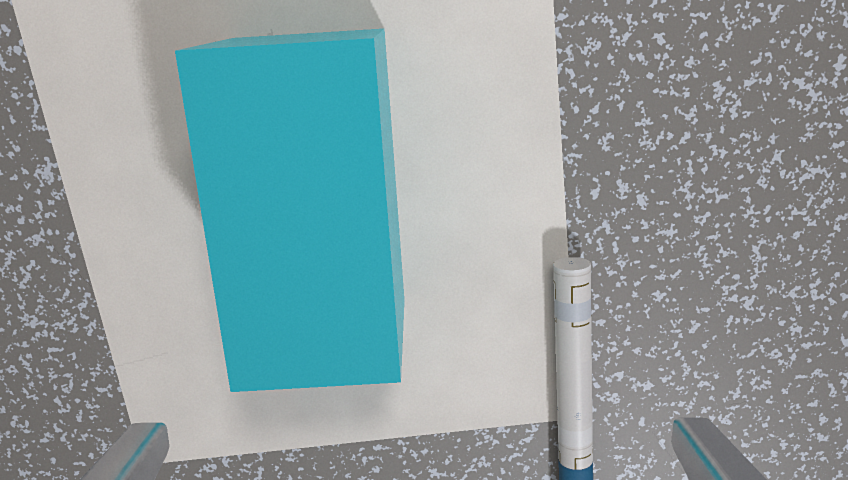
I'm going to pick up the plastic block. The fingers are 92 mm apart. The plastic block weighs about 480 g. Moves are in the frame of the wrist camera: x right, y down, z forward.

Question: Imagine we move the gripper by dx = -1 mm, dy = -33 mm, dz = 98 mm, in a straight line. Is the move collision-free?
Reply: Yes
